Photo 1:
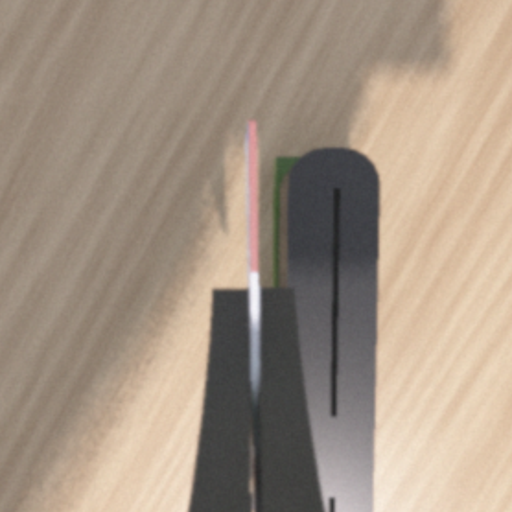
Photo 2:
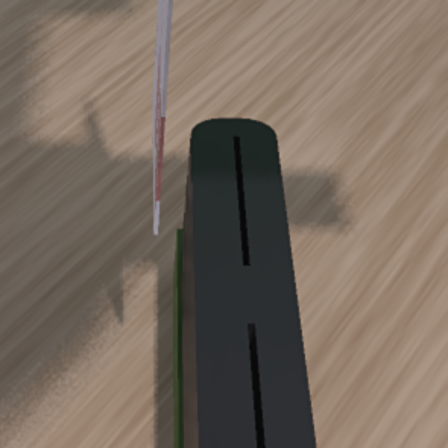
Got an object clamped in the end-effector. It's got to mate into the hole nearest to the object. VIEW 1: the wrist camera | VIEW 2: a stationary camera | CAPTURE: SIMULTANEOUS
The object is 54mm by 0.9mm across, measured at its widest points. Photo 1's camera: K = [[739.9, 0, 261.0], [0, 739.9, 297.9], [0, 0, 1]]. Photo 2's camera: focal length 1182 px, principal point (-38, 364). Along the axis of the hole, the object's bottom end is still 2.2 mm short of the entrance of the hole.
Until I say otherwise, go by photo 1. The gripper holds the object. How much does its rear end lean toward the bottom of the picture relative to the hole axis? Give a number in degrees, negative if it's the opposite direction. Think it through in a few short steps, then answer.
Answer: Tip at (248, 261)
50 mm back along its center line: (251, 300)
If it were straight, that would be at (252, 277)
The difference has a component of 23.5 px toward the bottom of the picture
At about 6.05 px/mm, that's 23.5 / 6.05 = 3.9 mm
Its rear end leans asin(3.9 / 50) = 4° that way, so its tip points toward the top of the picture
So: 4
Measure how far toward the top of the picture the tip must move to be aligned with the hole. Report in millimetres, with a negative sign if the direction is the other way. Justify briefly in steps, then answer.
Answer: Tip at (248, 261), hole at (335, 304)
Gap along the axis ≈ 2.2 mm
Pushed straight in, it lands at (248, 261)
Its miss has a component of 43.3 px toward the top of the picture
Scale that way ≈ 4.23 px/mm
Offset = 43.3 / 4.23 = 10.2 mm
So: -10.2
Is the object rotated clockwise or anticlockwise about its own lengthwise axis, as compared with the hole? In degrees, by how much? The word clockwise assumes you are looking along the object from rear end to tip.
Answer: 1° anticlockwise
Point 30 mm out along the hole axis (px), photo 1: (354, 320)
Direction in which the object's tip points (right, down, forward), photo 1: [-0.03, -0.18, 0.98]
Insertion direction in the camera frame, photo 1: [-0.03, -0.10, 0.99]
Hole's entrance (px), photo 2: (241, 196)
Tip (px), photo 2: (154, 163)
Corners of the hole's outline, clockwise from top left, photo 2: (233, 137), (239, 137), (250, 264), (242, 263)
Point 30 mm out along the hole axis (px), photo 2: (254, 82)
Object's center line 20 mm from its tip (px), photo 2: (159, 94)
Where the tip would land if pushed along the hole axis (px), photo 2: (154, 171)
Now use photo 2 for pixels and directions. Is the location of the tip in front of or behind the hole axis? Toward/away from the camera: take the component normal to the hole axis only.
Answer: Behind
